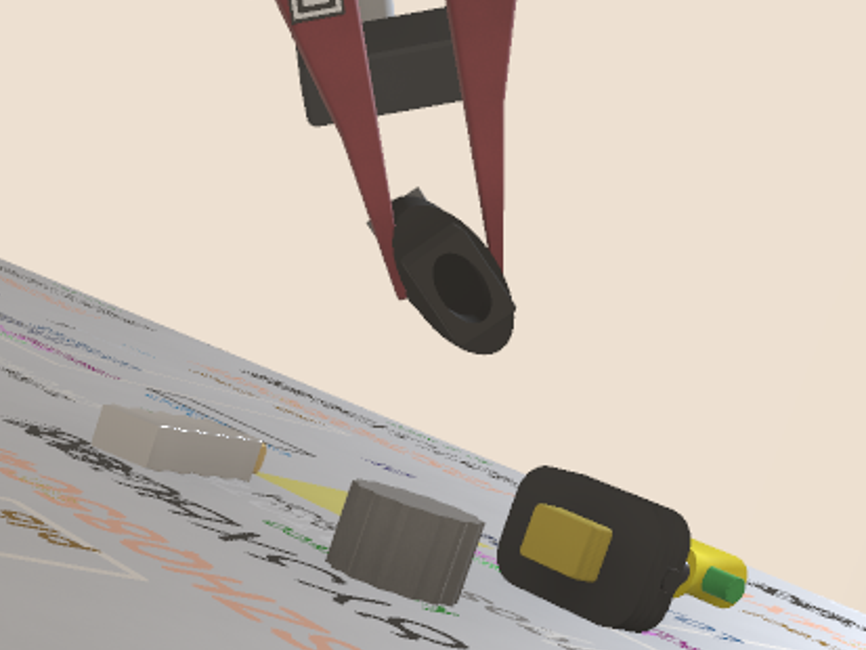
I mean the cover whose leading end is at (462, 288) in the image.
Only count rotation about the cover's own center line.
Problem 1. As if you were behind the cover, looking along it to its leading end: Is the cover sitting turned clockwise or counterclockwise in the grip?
clockwise

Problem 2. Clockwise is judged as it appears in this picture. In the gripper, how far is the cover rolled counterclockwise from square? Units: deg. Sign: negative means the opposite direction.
26
